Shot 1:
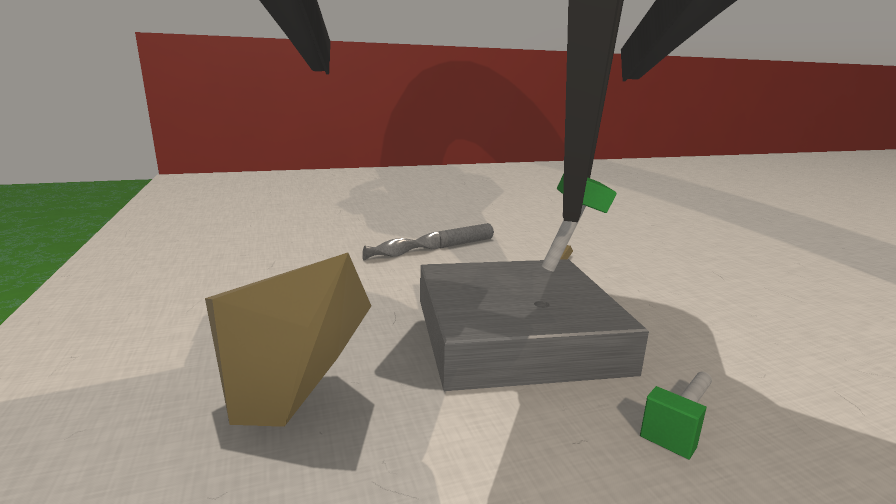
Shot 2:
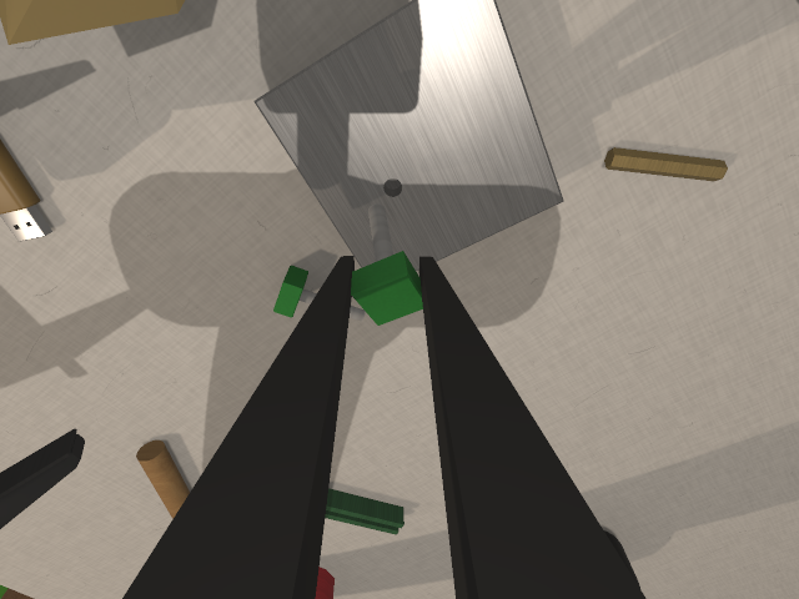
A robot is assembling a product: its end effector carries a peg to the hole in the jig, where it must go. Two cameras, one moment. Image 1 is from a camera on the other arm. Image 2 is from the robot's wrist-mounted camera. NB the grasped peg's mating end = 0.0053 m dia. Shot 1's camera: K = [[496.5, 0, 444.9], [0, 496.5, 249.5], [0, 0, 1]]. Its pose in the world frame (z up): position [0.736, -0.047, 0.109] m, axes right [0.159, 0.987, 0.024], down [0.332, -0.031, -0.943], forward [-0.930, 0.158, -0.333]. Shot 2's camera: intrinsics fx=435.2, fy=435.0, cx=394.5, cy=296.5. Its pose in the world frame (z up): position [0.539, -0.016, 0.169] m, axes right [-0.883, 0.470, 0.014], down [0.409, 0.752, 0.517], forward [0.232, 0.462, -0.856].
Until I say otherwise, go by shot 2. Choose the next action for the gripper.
Swing the peg's tail end 7° left and 19° closer to the camera, pivoting on its leading end. Move the peg 5.2 mm right and 1.7 mm closer to the camera. Then guide it straight in.
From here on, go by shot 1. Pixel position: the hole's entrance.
(541, 304)
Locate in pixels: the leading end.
(547, 268)
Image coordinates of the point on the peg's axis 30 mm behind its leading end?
(582, 197)
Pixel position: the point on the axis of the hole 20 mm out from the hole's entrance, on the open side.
(546, 259)
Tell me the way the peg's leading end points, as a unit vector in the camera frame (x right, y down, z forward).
[-0.36, 0.88, 0.30]
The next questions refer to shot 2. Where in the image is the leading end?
(376, 210)
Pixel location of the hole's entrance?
(392, 187)
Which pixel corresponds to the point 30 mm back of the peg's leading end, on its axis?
(388, 281)
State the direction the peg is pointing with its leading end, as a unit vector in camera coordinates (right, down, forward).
[-0.13, -0.76, 0.64]
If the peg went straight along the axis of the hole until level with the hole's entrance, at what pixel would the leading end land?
(377, 192)
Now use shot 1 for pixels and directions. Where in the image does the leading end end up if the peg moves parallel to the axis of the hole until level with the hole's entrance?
(543, 310)
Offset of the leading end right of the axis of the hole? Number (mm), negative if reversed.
+1.0
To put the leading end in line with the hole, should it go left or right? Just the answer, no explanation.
left
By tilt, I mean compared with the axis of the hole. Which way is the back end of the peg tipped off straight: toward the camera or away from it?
The back end is tipped away from the camera.
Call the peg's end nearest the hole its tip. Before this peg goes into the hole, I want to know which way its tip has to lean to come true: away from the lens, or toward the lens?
Away from the lens
